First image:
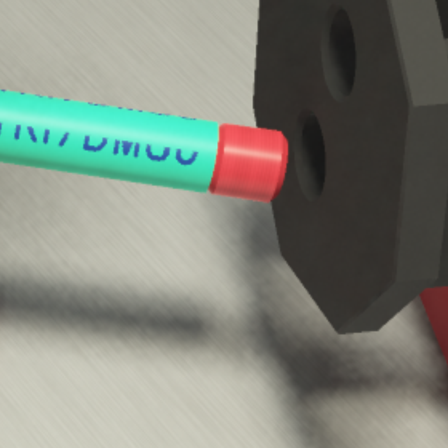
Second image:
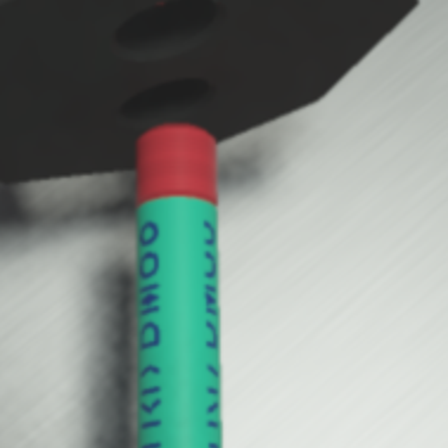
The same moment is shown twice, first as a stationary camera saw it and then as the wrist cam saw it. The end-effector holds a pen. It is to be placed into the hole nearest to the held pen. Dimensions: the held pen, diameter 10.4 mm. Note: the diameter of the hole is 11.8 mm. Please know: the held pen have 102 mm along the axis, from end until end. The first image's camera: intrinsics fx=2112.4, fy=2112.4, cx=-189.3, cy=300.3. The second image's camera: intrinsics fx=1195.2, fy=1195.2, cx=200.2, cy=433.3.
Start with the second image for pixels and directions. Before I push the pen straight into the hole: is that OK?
No. Swing the pen's rear end 15° right and 6° to the far side, pivoting on its leading end. Move the pen 2 mm to the near side. Then push it straight in.
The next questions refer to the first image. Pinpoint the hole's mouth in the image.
[309, 155]
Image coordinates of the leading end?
[280, 168]
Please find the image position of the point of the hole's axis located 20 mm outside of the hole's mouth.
[173, 167]
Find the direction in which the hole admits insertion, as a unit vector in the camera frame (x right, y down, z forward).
[0.99, -0.09, 0.09]
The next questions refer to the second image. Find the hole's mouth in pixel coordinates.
[166, 104]
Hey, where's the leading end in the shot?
[176, 138]
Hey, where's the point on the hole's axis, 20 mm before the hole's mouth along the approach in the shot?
[210, 250]
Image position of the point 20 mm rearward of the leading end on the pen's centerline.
[178, 286]
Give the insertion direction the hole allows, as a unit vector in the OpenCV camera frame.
[-0.28, -0.95, 0.12]
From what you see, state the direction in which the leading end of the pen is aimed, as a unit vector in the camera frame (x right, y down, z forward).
[-0.02, -0.98, 0.19]
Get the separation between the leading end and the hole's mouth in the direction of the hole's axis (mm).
4
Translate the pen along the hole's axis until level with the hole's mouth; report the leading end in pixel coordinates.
[167, 110]
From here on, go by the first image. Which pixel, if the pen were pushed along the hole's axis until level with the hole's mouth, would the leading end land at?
[307, 165]
